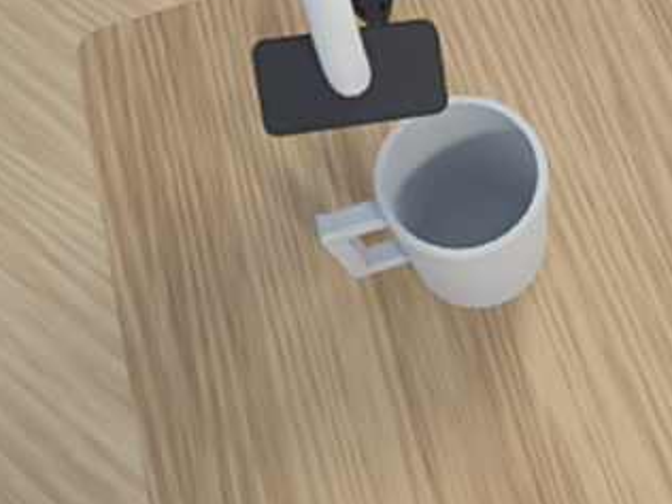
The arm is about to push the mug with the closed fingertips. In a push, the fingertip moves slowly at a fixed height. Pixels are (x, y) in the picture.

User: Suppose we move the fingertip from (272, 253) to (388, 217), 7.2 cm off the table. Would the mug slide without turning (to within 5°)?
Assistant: Yes
